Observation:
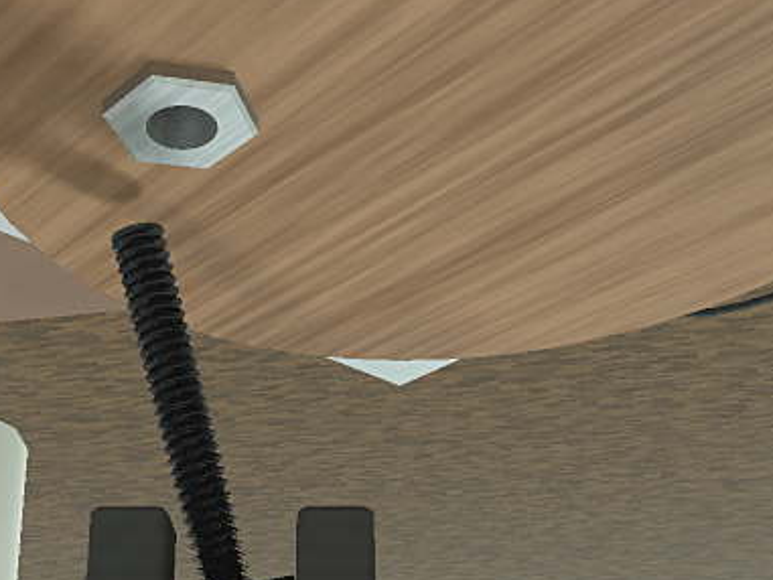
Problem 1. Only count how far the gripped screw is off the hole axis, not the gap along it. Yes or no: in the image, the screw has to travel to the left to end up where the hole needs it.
No
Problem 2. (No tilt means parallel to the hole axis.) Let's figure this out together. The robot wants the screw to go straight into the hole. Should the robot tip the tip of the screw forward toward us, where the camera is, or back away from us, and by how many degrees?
Back away from us, 13 degrees.
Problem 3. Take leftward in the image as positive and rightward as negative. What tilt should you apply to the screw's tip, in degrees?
-13°
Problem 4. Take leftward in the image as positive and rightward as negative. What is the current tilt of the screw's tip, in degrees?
13°
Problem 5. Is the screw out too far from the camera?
Yes
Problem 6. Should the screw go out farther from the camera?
No
